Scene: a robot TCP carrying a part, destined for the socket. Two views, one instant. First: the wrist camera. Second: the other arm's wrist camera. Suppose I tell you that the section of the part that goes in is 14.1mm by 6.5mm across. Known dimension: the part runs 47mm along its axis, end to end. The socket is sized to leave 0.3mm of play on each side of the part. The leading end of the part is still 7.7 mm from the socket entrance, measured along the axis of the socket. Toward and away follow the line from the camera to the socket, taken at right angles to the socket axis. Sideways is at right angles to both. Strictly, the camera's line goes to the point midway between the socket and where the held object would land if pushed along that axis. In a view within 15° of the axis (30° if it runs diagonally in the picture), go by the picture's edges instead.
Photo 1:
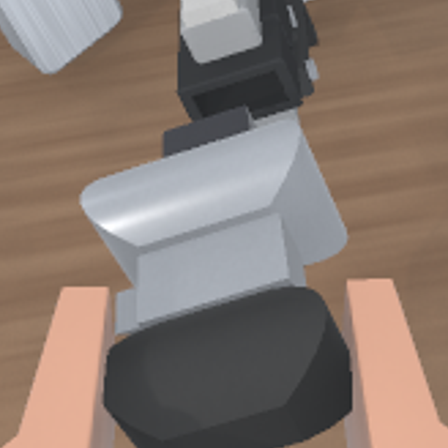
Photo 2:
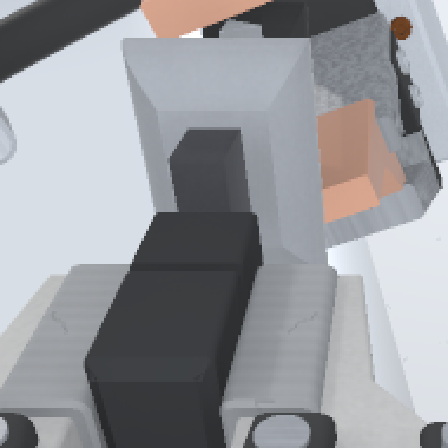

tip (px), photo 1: (211, 131)
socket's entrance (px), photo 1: (240, 99)
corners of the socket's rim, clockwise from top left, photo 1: (191, 97), (274, 71), (288, 101), (207, 126)
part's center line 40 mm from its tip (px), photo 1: (230, 381)
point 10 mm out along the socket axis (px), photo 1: (242, 144)
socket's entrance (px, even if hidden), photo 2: (217, 282)
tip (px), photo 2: (204, 216)
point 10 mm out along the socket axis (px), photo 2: (232, 238)
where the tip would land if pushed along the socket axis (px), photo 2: (191, 250)
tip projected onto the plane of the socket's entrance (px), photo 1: (211, 97)

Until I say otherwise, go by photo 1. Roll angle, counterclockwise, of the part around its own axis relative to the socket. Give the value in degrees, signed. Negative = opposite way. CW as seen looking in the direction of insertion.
-1

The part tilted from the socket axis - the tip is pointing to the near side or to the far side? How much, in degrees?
near side, 1°

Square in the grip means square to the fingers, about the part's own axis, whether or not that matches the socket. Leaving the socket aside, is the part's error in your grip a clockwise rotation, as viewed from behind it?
No

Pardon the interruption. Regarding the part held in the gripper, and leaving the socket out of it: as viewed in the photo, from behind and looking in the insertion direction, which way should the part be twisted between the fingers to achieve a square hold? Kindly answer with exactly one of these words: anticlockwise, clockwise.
clockwise

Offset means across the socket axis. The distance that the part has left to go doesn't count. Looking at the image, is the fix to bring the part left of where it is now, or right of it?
The fix is to bring it right.

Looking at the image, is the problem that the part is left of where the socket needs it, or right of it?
It's left of it.

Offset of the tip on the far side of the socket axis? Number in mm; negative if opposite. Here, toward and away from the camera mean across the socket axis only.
-0.8

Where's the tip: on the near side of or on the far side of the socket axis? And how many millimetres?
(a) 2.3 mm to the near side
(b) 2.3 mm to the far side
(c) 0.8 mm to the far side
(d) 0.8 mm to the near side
d

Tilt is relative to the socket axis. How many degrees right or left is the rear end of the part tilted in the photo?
2° right.

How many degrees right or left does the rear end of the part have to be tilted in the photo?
2° left.
